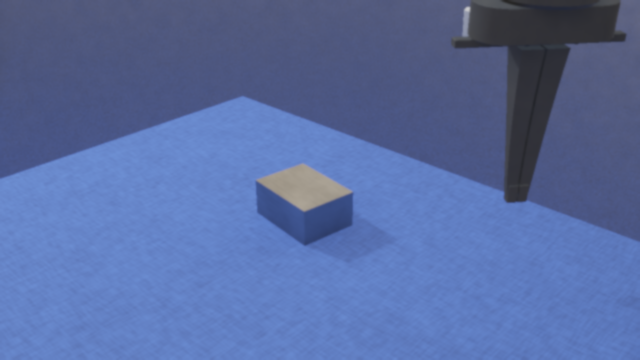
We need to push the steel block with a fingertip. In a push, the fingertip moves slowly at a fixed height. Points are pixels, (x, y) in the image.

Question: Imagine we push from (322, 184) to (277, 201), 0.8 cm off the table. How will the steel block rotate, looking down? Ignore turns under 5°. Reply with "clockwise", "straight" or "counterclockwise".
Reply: counterclockwise
